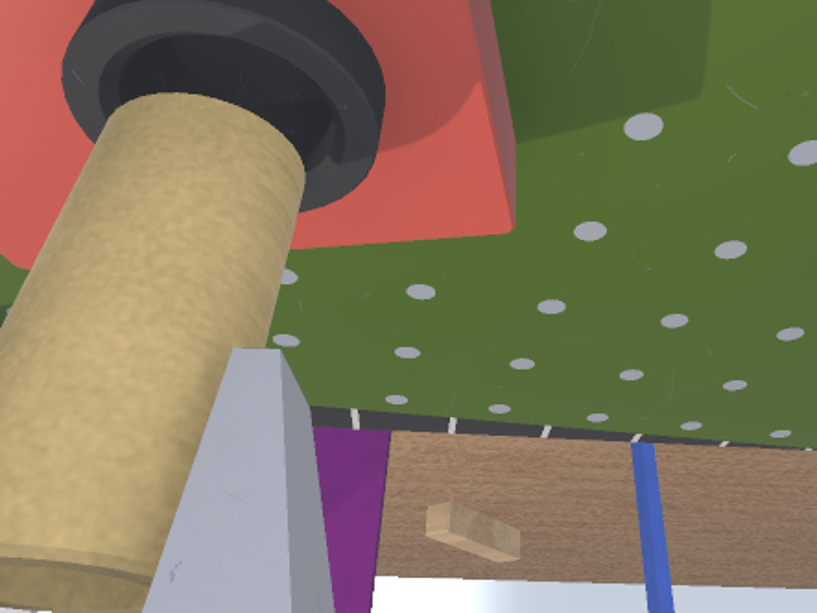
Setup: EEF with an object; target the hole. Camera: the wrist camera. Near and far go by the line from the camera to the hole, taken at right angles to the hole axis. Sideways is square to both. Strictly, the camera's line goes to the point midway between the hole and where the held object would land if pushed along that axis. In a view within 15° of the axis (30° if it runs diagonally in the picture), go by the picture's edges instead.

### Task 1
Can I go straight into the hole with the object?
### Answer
Yes. It's lined up and straight, so push it straight in.
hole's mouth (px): [226, 126]
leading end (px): [207, 164]
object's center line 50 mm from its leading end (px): [59, 565]
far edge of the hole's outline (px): [205, 184]
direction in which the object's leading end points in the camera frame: [0.00, -0.77, 0.64]
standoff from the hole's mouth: 6.9 mm
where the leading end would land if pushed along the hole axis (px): [220, 128]
